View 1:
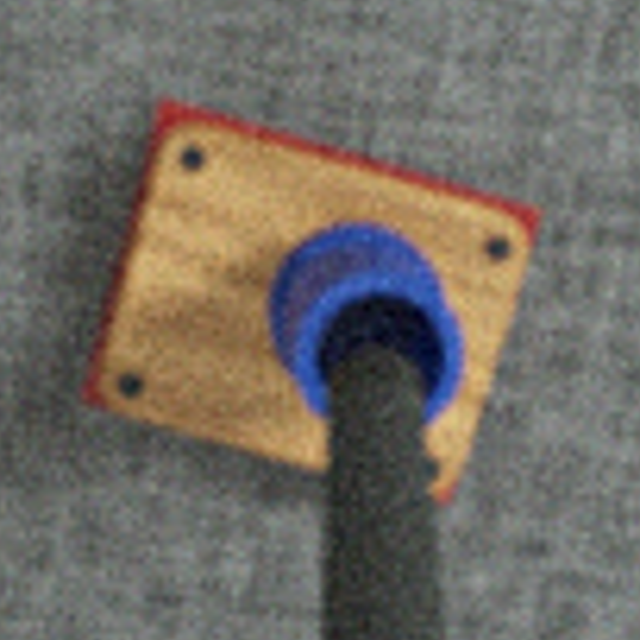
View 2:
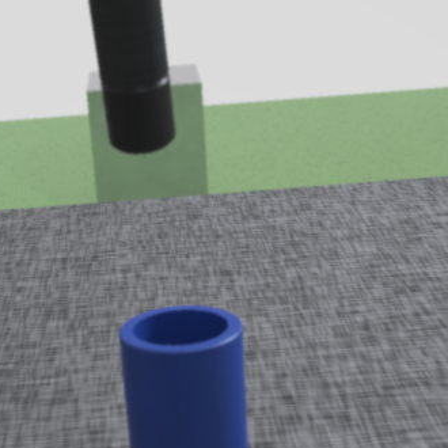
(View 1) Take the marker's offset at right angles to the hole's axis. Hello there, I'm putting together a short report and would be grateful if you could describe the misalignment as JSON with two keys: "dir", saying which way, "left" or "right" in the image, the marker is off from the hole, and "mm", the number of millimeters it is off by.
{"dir": "left", "mm": 4.4}
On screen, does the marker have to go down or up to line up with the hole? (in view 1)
Down
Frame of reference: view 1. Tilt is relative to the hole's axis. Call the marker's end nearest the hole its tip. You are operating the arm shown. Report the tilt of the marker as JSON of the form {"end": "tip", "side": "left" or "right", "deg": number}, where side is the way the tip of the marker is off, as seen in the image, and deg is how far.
{"end": "tip", "side": "right", "deg": 4}
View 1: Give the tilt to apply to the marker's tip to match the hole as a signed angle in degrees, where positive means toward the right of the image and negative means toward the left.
-4°
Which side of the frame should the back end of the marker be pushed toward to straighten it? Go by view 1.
Right
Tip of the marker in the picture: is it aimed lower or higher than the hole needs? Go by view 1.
higher
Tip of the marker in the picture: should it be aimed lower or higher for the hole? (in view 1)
lower
